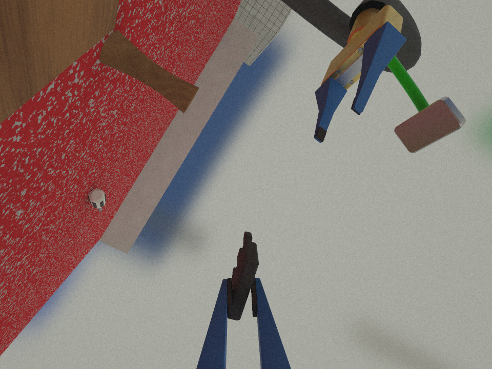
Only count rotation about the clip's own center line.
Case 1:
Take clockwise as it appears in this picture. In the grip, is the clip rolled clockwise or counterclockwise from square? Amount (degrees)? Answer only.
Clockwise, 17 degrees
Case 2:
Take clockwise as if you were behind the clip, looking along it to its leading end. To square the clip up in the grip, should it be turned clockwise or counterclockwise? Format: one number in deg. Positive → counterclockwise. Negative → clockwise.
17
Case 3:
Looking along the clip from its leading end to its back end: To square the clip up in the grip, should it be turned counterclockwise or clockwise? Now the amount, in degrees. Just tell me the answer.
Clockwise, 17 degrees
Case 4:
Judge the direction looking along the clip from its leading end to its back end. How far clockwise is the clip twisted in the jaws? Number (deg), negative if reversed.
-17
